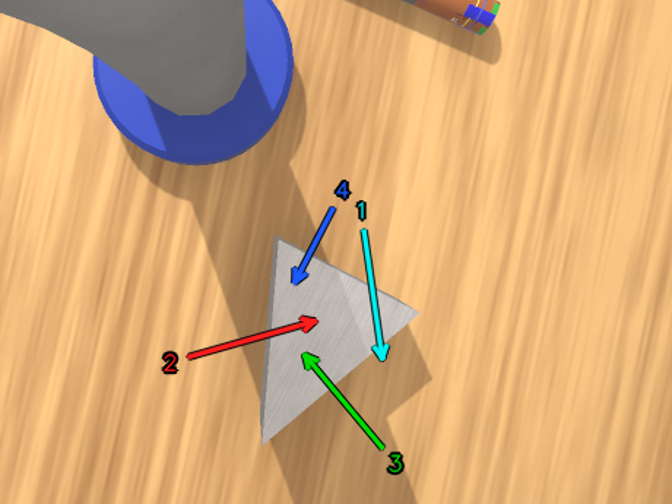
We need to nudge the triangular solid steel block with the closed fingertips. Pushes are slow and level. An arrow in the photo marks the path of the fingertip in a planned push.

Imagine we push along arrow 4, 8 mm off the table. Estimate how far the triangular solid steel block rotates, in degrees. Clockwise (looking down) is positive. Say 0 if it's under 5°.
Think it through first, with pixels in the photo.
The push goes from (332, 208) to (294, 282).
In the photo, it goes mostly down.
The center of mass is at (314, 323). Projected to the push's height, it's at (312, 319).
The push's line passes left of the center of mass.
Pushing down, left of the center of mass, turns it counterclockwise.
Answer: -19
